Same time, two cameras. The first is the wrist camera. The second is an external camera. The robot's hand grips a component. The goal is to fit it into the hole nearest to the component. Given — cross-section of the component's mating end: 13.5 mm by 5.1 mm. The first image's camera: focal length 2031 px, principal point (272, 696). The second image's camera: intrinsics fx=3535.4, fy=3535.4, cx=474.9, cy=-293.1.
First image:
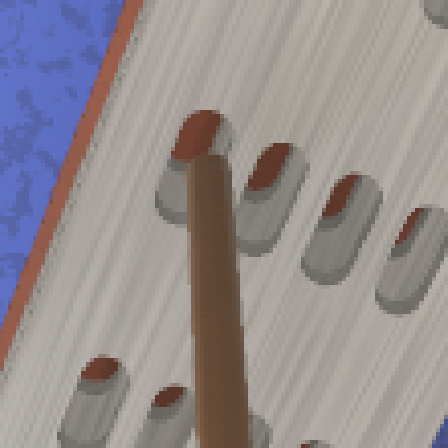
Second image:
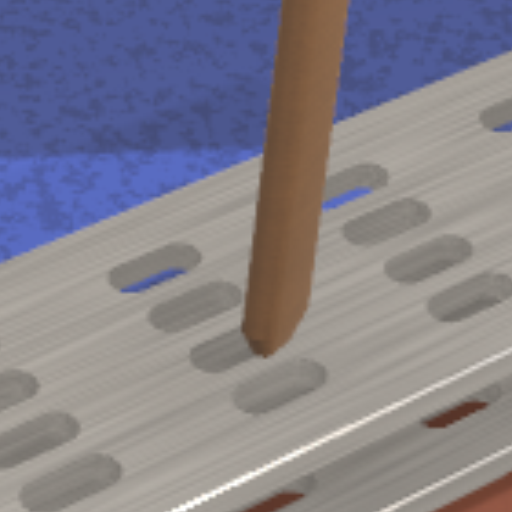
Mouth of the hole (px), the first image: (193, 168)
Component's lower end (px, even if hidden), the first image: (209, 189)
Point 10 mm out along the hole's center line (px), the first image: (190, 196)
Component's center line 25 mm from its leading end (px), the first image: (216, 303)
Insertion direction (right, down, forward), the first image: [0.00, -0.54, 0.84]
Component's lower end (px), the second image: (272, 342)
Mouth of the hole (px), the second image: (280, 386)
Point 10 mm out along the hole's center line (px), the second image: (285, 328)
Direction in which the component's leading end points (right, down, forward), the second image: [-0.13, 0.92, 0.36]
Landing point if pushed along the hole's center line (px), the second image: (268, 378)
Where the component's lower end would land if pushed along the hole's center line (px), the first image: (211, 172)
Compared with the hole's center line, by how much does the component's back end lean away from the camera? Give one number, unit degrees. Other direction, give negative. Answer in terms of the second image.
9
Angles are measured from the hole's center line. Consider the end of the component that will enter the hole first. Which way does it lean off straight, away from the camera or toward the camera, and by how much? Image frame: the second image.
Toward the camera, 9°
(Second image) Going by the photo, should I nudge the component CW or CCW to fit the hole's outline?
Nudge it 25° CW.
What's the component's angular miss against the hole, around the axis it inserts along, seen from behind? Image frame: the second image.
25 degrees counterclockwise
